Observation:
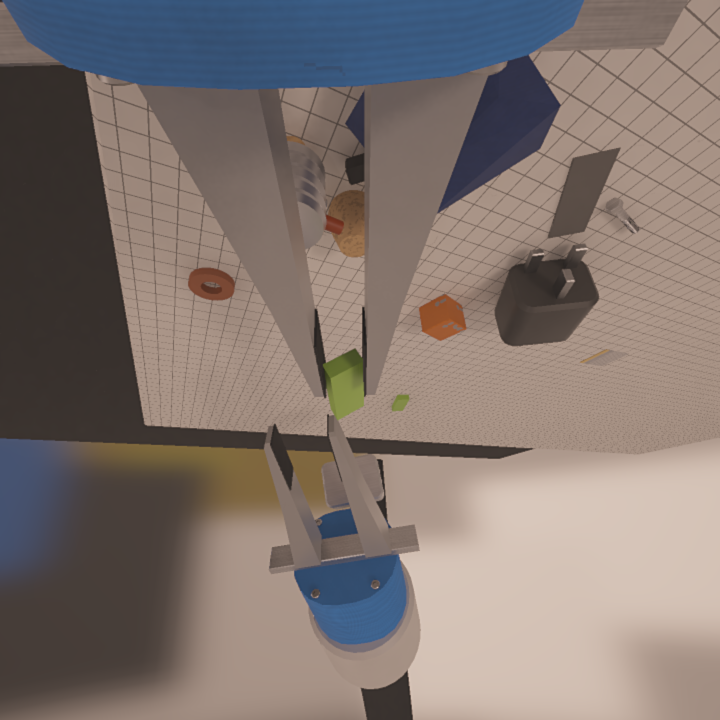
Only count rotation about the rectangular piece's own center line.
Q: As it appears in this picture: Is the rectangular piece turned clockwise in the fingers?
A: No
